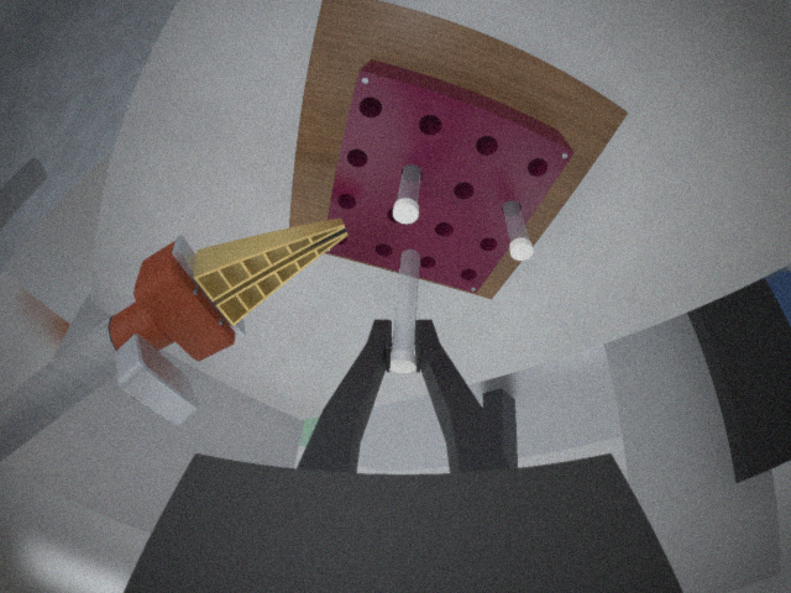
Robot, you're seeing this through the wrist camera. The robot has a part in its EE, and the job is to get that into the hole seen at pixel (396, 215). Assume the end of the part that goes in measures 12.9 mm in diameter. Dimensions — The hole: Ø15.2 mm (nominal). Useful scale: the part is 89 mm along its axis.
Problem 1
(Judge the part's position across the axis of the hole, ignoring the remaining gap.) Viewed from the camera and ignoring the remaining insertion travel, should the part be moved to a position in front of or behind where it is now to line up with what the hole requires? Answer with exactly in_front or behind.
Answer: in_front
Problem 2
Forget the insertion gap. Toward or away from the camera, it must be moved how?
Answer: Toward the camera
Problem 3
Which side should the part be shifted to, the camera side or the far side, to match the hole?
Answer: The camera side, 3 mm.
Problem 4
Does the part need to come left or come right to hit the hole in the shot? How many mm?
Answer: Left, 15 mm
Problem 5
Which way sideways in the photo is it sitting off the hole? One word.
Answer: right
